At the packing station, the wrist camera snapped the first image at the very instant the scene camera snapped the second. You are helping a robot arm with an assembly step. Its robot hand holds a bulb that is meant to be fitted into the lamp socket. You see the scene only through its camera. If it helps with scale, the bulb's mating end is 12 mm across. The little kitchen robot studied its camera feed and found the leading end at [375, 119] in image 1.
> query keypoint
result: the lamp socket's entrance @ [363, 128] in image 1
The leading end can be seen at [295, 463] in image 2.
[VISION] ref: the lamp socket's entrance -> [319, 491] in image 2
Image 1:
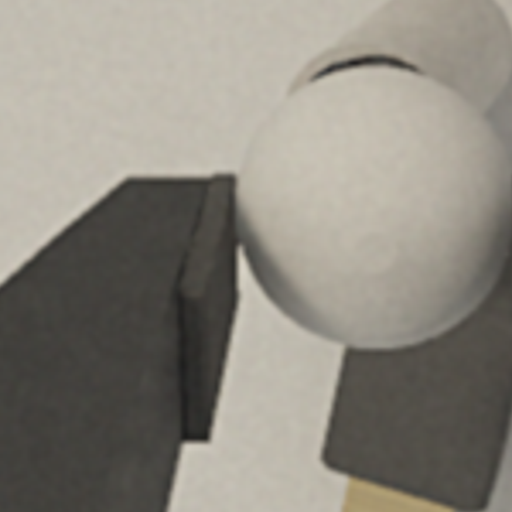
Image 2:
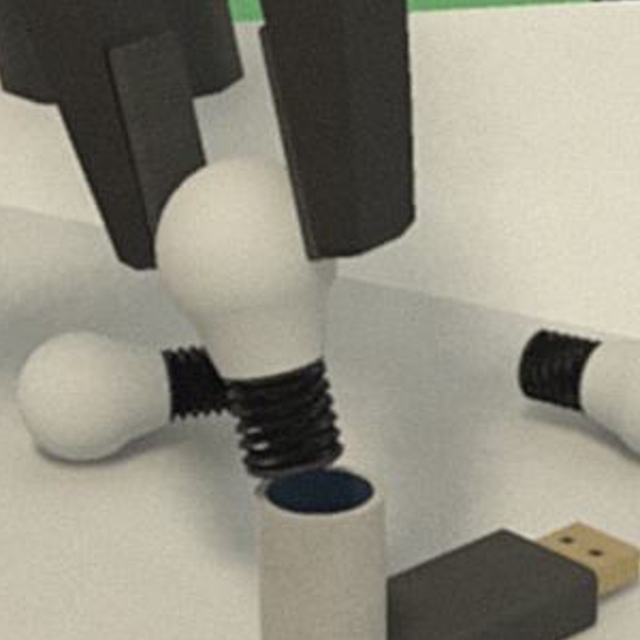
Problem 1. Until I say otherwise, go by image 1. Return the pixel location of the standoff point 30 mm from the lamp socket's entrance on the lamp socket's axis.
[262, 230]

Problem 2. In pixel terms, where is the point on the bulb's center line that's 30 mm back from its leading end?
[375, 229]

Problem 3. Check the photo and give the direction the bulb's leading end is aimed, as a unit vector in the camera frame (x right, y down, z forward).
[0.00, -0.24, 0.97]

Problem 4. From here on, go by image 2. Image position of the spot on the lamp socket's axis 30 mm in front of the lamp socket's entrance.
[313, 240]

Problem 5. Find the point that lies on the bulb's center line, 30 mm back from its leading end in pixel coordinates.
[237, 204]

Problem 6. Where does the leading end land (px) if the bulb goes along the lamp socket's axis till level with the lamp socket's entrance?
[296, 493]

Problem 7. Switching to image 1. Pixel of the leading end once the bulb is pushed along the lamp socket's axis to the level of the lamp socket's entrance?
[385, 109]

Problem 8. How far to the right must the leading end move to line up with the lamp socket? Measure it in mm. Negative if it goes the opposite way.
-2.0

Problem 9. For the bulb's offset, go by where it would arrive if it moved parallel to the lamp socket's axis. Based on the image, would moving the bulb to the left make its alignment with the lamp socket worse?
No

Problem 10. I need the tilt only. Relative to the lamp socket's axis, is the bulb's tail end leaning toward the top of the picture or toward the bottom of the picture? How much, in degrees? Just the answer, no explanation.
0 degrees

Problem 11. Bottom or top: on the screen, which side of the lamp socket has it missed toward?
top

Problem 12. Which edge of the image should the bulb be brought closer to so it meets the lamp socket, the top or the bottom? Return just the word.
bottom

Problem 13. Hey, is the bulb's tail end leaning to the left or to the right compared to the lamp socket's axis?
Right

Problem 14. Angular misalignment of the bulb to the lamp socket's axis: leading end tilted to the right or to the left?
Left

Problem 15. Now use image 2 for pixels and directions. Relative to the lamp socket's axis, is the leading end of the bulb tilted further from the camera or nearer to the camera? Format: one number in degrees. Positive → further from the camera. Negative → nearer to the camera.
-9
